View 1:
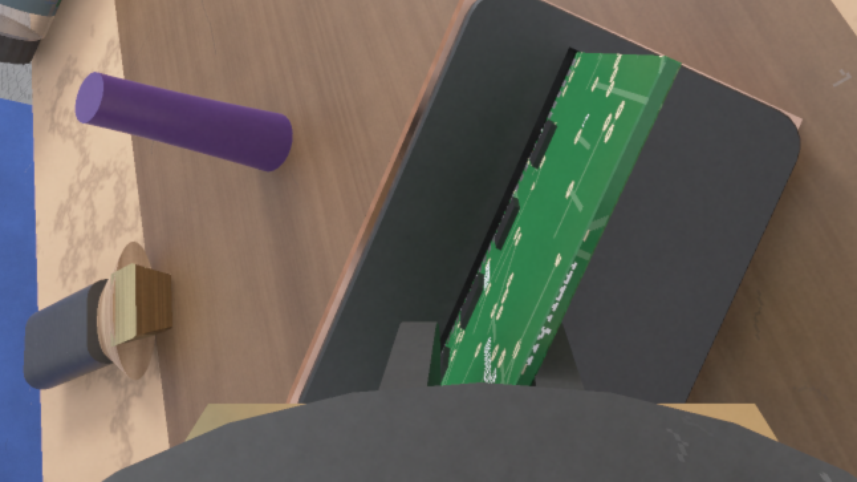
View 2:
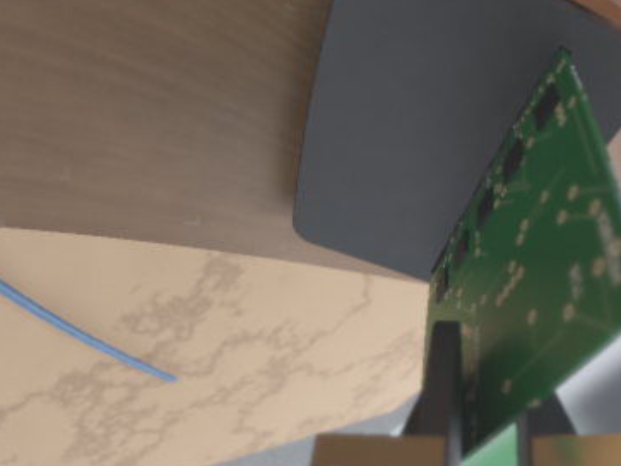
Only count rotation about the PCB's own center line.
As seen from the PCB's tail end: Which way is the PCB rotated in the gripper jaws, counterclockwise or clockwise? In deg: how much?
24° clockwise
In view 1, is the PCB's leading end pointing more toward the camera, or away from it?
away
